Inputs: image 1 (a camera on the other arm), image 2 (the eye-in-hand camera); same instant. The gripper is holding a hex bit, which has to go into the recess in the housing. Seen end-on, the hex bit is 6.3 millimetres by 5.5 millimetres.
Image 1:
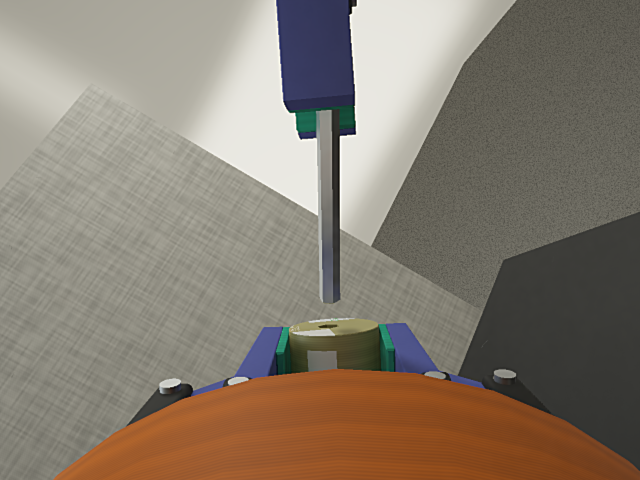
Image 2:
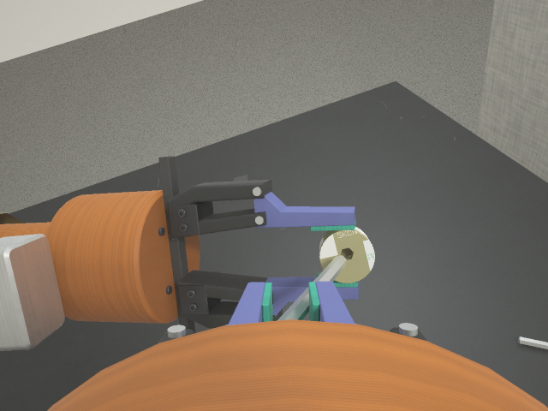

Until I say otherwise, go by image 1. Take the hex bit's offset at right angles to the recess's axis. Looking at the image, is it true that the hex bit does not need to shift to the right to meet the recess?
Yes

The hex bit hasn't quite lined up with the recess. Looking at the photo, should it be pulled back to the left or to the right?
It should be pulled back to the left.

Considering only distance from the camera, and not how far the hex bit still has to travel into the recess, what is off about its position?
It is too close to the camera

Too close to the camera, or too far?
Too close.

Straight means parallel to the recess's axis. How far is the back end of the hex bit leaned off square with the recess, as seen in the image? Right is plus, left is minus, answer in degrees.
2.4°

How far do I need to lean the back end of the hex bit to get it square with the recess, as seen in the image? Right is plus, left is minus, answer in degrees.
-2.4°

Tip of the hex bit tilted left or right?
Left

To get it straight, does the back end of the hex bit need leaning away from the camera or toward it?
Away from the camera
